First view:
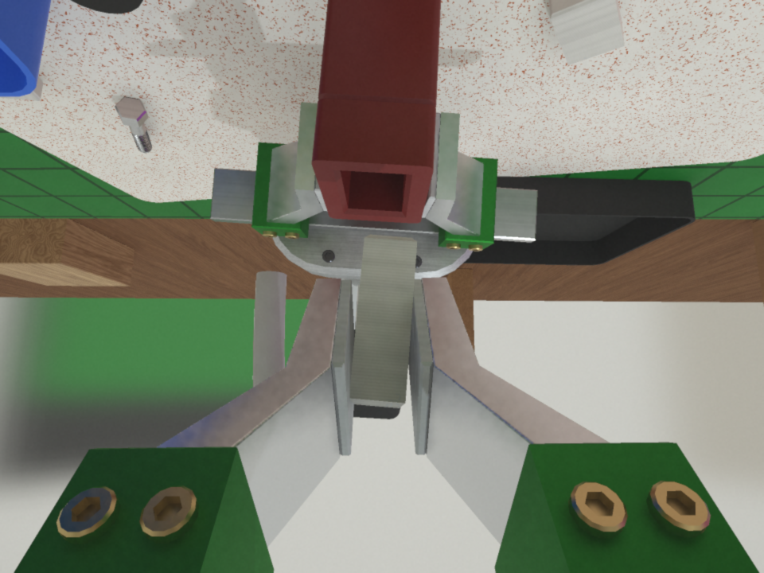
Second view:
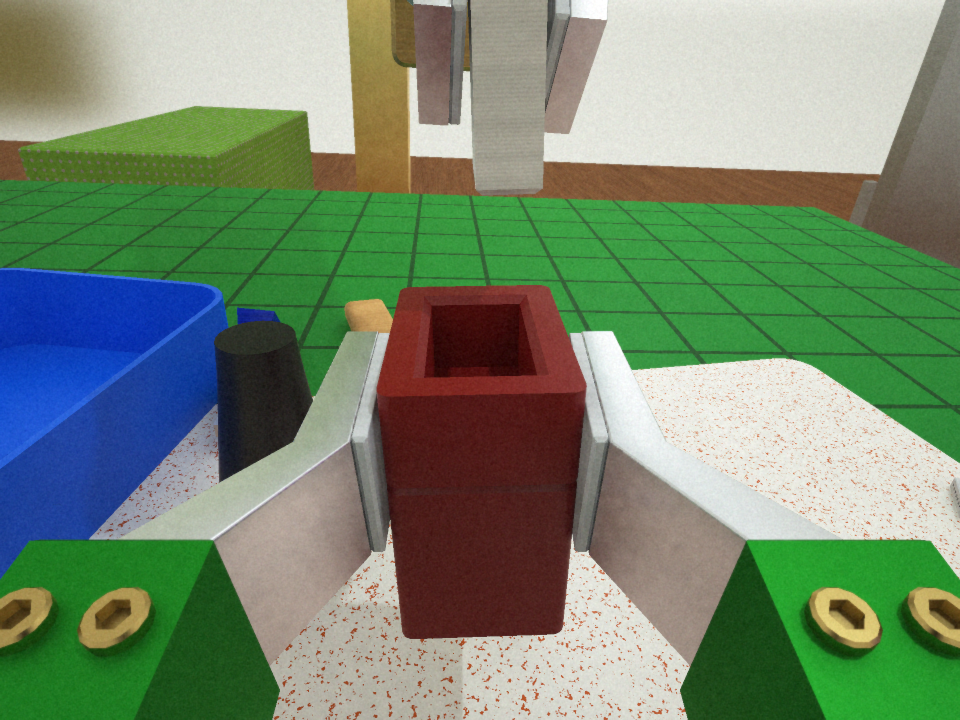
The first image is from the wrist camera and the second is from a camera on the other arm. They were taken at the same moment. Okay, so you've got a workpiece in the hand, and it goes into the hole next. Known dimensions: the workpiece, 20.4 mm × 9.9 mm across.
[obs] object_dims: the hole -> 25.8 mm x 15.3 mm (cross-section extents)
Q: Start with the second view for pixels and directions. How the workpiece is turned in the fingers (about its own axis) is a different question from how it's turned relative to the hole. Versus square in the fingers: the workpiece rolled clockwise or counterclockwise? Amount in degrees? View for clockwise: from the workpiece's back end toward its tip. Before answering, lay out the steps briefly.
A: Across its tip, its midline runs from (480, 183) to (528, 181)
Square in the fingers, that would run from (480, 183) to (528, 181)
So it's rolled about 0°
So: 0°
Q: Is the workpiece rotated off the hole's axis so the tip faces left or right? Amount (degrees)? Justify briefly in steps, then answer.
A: Tip at (504, 182)
20 mm back along its center line: (503, 42)
If it were straight, that would be at (506, 42)
The difference has a component of 2.9 px left
At about 6.8 px/mm, that's 2.9 / 6.8 = 0.4 mm
Its back end leans asin(0.4 / 20) = 1° that way, so its tip points right
So: Right, 1°
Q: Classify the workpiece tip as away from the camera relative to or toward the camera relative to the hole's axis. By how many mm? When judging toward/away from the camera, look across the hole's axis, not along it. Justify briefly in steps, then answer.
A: The second view: tip at (504, 182), hole at (478, 330)
The first view: tip at (390, 249), hole at (373, 196)
Let g be the gap along the axis, d the offset away from the second view's camera, and s the offset to the right in the second view
s ≈ 4.1 mm
In the second view it looks 24.1 mm out along the axis: 0.9 g + 0.43 d - 0.01 s = 24.1
In the first view it looks 10.5 mm out along the axis: 0.93 g - 0.38 d = 10.5
Solving: g = 18.5 mm, d = 17.5 mm
So: Away, 17.5 mm
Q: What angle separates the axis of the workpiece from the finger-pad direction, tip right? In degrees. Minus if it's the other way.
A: +5
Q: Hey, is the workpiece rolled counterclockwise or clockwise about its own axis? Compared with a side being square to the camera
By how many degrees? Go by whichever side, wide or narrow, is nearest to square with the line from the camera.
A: Counterclockwise, 4°
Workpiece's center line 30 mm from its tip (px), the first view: (377, 396)
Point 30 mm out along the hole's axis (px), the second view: (476, 116)
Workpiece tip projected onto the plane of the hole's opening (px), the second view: (502, 288)
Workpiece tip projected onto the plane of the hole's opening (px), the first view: (395, 167)
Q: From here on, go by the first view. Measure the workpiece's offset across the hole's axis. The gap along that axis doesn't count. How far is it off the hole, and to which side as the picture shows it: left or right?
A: 4.6 mm to the right
